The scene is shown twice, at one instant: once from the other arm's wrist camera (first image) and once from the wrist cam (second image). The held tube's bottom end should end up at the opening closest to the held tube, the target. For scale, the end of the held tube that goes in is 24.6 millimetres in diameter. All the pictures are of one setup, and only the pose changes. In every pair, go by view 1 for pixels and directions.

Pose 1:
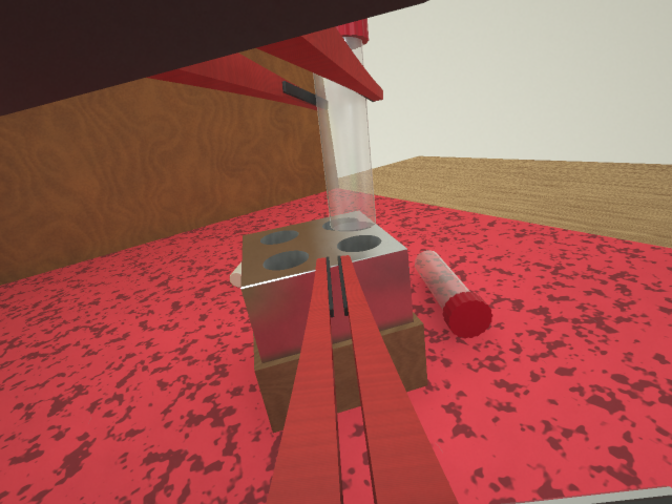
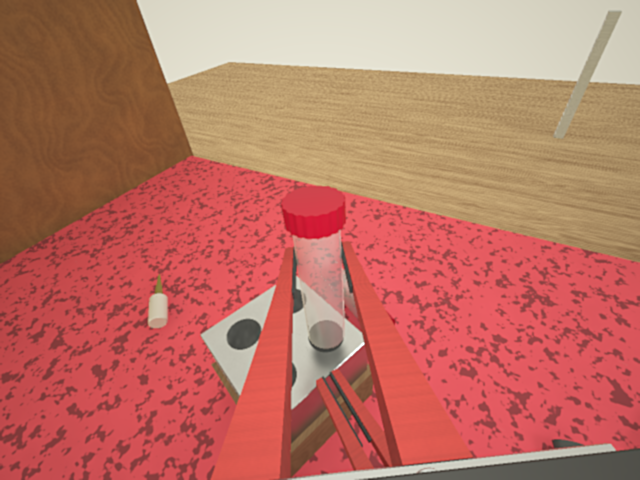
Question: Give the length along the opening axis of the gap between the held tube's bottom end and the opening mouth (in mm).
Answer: 12.3 mm

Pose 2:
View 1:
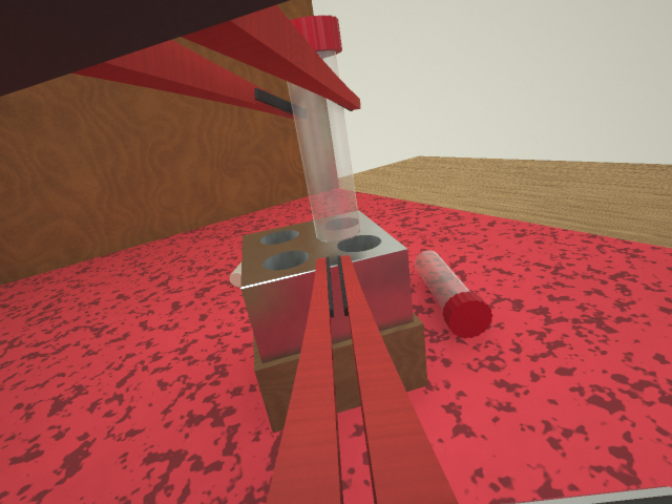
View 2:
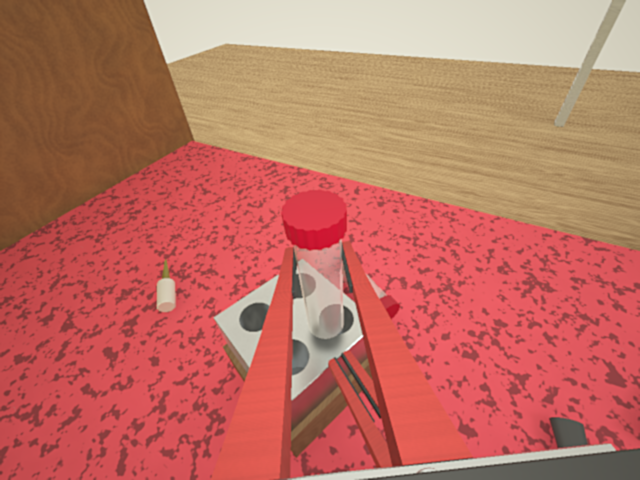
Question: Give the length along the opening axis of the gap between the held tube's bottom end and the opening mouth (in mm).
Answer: 8.1 mm

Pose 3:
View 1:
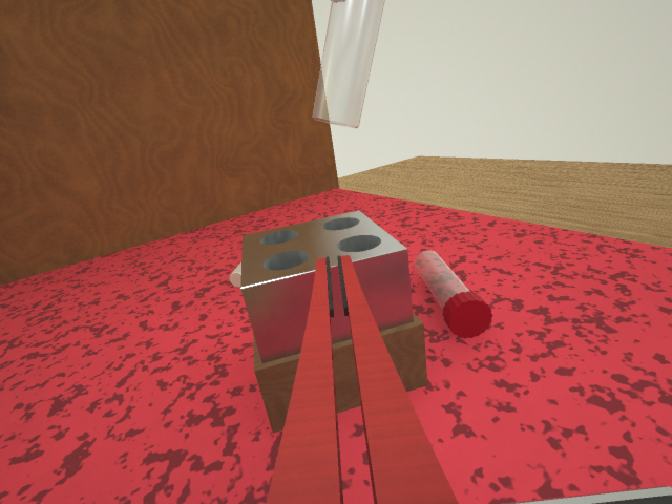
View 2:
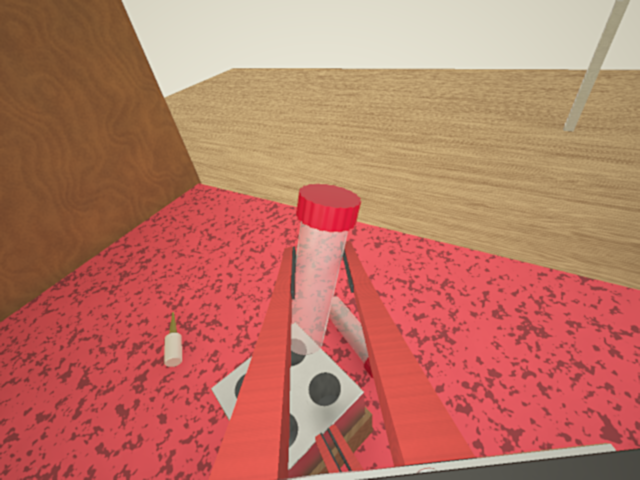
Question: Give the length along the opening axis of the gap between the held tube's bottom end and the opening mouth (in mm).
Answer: 64.5 mm
